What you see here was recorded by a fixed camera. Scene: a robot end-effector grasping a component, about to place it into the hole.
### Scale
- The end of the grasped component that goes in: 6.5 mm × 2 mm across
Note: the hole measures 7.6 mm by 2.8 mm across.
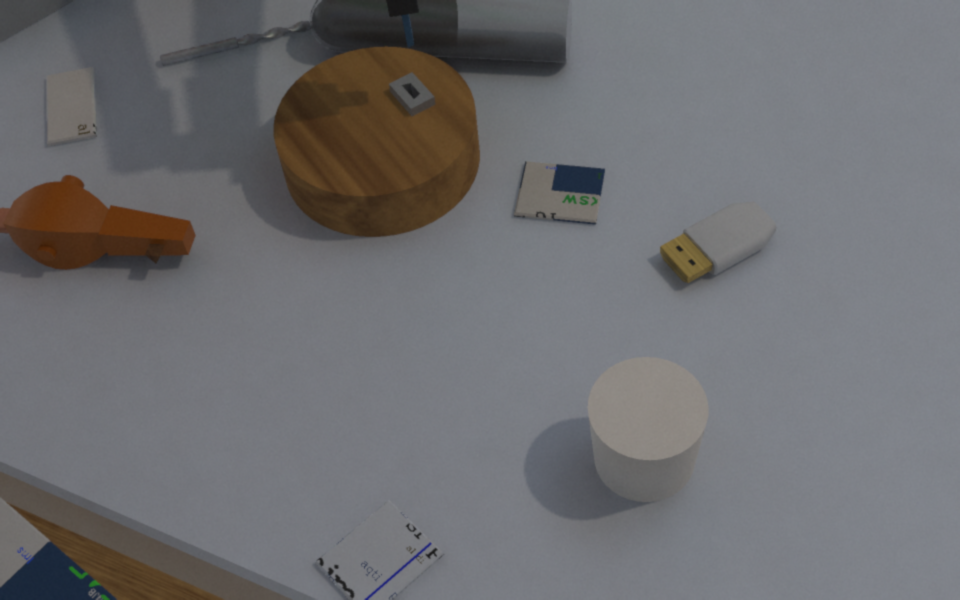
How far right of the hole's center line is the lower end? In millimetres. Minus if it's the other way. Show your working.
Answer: Lower end at (410, 39), hole at (411, 90)
Gap along the axis ≈ 20.0 mm
Pushed straight in, it lands at (417, 87)
Its miss has a component of 5.9 px right
Scale that way ≈ 3.21 px/mm
Offset = 5.9 / 3.21 = 1.8 mm
Answer: 1.8

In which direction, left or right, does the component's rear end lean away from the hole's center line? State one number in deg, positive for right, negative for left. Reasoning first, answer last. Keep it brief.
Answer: Lower end at (410, 39)
10 mm back along its center line: (405, 15)
If it were straight, that would be at (406, 14)
The difference has a component of 1.1 px left
At about 3.41 px/mm, that's 1.1 / 3.41 = 0.3 mm
Its rear end leans asin(0.3 / 10) = 2° that way, so its lower end points right
Answer: -2

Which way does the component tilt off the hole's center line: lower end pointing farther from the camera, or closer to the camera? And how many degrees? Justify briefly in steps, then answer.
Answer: Lower end at (410, 39)
10 mm back along its center line: (405, 15)
If it were straight, that would be at (406, 14)
The difference has a component of 0.3 px closer to the camera
At about 2.32 px/mm, that's 0.3 / 2.32 = 0.1 mm
Its rear end leans asin(0.1 / 10) = 1° that way, so its lower end points farther from the camera
Answer: 1 degree farther

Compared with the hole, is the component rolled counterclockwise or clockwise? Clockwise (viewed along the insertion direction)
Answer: Clockwise

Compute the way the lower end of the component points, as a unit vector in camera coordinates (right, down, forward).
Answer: [0.10, 0.57, 0.82]

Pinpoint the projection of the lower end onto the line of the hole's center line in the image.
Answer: (404, 42)
